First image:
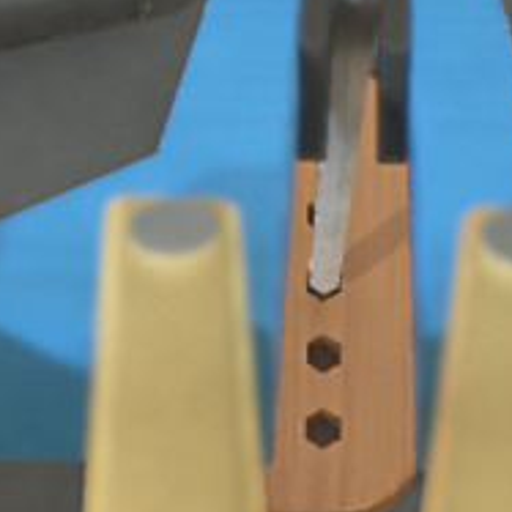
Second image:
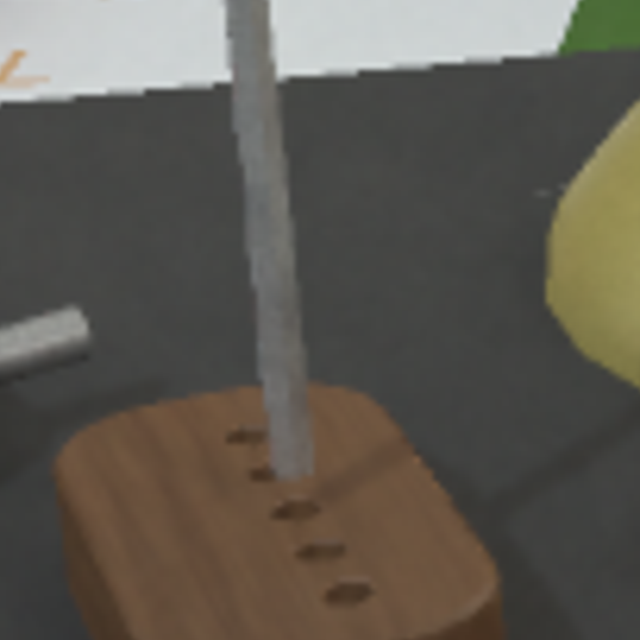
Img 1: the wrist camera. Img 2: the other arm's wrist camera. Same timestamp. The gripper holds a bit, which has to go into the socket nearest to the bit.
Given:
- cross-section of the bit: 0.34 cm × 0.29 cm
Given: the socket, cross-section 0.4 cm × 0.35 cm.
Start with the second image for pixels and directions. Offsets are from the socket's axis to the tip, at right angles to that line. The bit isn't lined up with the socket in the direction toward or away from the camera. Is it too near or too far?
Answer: Too near

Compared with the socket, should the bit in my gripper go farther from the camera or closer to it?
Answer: It should go farther from the camera.

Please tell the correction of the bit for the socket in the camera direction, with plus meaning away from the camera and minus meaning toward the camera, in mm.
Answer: +0.7 mm
